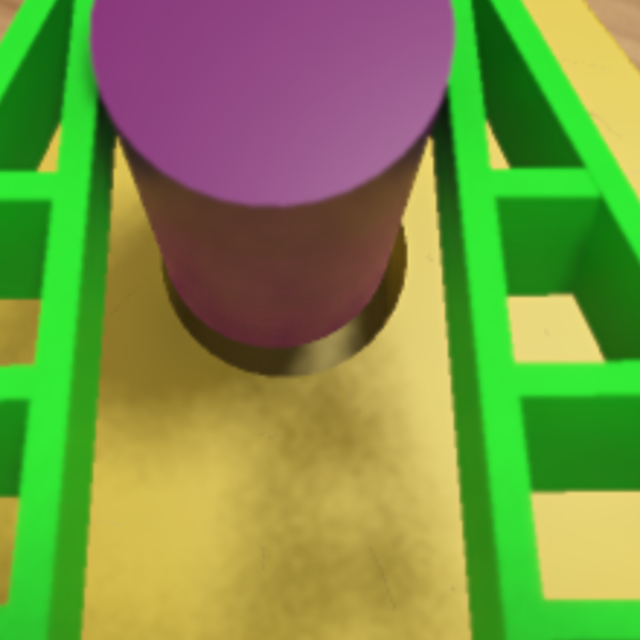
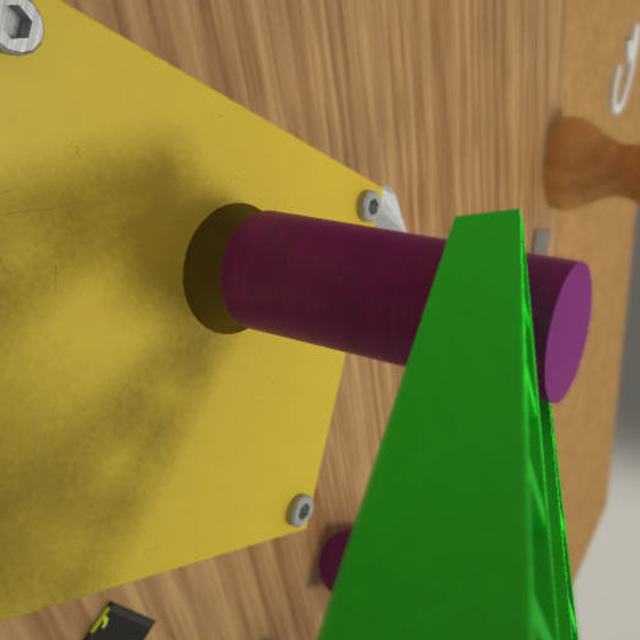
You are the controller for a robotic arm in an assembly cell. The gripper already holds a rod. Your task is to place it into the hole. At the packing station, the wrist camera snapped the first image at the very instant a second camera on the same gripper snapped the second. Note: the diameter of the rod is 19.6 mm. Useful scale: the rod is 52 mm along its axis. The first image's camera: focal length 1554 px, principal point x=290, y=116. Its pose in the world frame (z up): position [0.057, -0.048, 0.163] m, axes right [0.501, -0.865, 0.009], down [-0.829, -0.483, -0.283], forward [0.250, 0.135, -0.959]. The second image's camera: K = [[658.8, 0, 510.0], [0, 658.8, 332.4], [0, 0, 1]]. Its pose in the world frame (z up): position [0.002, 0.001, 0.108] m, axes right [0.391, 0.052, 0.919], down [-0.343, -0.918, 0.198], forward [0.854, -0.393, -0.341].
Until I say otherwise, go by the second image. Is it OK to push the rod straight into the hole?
Yes. It's lined up and straight, so slide it straight in.
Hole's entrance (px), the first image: x=284, y=253
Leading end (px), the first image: x=276, y=233
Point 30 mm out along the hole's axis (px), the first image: x=286, y=169
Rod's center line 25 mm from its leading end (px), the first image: x=275, y=158
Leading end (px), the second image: x=267, y=271
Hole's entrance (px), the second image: x=237, y=269
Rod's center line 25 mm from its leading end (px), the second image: x=399, y=298
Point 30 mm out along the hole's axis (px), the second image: x=391, y=302
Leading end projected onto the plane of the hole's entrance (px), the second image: x=237, y=264
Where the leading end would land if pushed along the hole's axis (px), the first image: x=276, y=248
